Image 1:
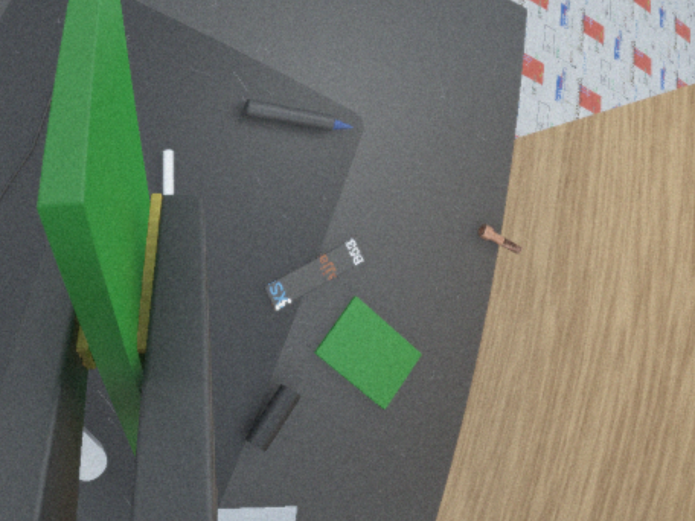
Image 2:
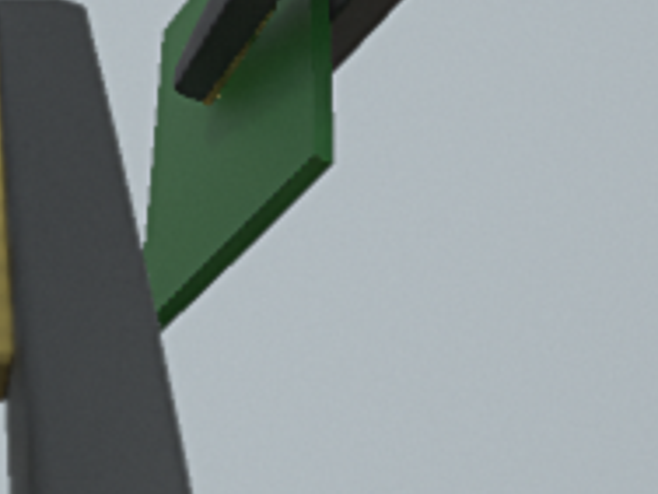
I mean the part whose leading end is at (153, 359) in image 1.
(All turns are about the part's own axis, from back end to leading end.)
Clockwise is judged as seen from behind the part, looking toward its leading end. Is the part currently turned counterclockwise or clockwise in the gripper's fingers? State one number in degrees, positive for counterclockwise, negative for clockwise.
6
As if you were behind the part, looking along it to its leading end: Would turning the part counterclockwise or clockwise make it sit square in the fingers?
Clockwise
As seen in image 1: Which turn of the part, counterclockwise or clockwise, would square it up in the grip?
Clockwise
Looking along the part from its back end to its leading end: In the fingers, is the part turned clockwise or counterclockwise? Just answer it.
Counterclockwise
